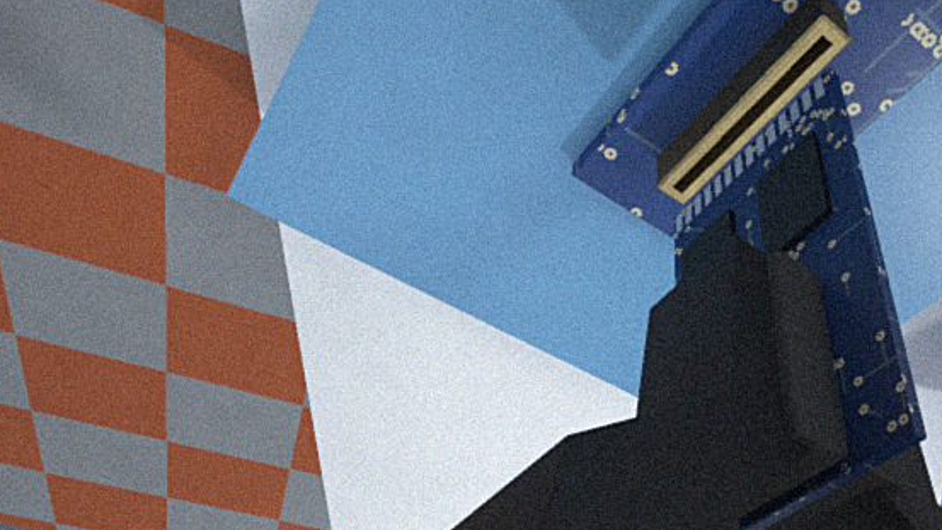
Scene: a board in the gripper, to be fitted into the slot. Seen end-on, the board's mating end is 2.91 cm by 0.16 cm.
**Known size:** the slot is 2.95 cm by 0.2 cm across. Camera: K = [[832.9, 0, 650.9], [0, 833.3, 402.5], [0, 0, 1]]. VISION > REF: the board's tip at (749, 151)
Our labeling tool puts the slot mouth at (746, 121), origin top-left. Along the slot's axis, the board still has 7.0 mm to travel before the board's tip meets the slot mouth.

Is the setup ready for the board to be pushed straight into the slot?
Yes. It's lined up and straight, so guide it straight in.

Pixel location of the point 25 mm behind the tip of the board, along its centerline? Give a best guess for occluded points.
(764, 285)

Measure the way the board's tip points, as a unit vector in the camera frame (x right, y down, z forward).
[0.01, -0.79, 0.62]

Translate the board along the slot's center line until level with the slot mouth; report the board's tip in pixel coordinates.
(746, 120)

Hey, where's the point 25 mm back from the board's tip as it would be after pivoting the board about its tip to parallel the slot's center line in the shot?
(764, 285)

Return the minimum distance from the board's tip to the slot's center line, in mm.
0
